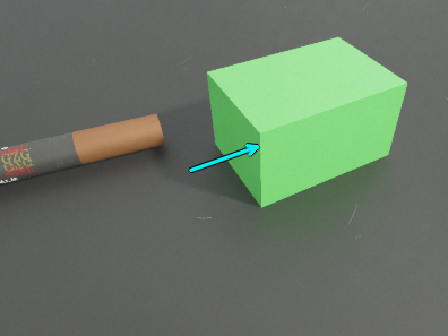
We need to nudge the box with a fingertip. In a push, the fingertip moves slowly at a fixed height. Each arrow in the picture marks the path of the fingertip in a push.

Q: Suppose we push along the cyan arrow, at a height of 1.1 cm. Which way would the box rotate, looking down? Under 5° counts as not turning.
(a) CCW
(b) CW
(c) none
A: c
